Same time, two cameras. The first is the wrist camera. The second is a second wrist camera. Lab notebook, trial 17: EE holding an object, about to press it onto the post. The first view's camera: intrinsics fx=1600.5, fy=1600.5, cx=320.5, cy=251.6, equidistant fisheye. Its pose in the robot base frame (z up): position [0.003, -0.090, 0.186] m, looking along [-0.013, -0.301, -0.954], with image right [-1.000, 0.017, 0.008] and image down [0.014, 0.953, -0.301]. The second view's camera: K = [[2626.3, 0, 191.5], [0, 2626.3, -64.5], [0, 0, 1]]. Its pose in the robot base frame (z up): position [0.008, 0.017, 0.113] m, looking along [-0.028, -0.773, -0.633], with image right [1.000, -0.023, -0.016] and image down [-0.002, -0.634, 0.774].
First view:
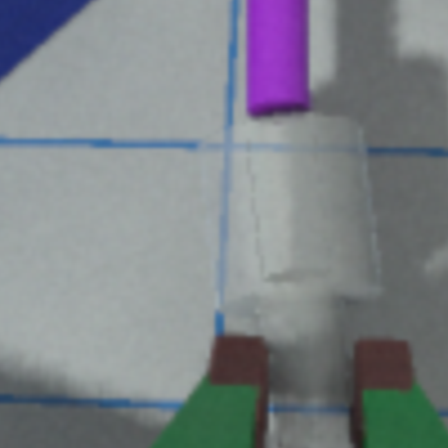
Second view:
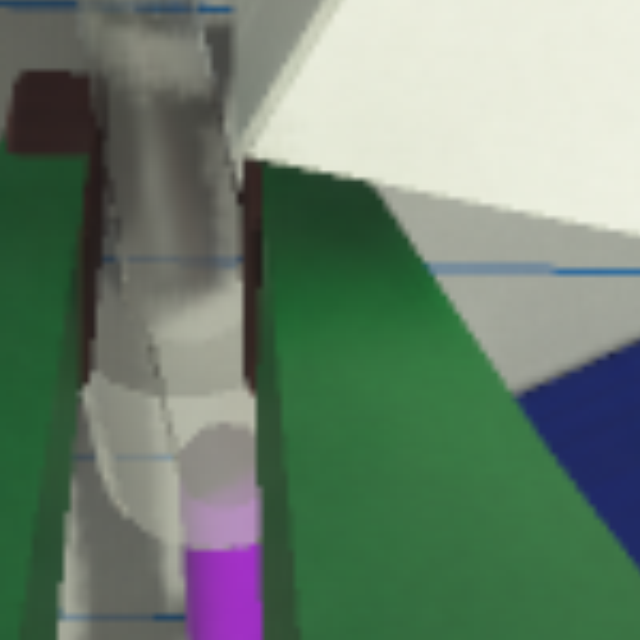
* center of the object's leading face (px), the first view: (280, 136)
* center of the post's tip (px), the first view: (278, 112)
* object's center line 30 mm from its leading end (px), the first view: (311, 403)
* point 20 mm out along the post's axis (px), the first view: (280, 283)
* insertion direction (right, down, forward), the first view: [-0.02, -0.95, 0.30]
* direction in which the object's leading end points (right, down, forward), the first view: [-0.12, -0.97, 0.19]
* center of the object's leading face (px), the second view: (222, 444)
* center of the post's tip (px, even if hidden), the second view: (225, 465)
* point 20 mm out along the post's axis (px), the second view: (221, 326)
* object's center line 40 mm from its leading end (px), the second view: (151, 79)
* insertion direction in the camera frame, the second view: [0.02, 0.63, 0.77]
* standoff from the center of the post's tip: 2.9 mm
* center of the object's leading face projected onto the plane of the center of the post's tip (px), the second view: (223, 463)
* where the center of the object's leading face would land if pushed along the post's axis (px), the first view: (280, 113)

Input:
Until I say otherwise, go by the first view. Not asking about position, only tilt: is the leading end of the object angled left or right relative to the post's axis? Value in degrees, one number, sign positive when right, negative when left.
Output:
-6

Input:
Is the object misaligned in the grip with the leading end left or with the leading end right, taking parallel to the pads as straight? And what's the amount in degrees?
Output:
left, 8 degrees

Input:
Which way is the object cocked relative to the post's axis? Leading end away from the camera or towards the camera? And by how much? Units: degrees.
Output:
towards, 6 degrees

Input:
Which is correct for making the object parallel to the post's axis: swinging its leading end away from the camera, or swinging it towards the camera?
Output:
away
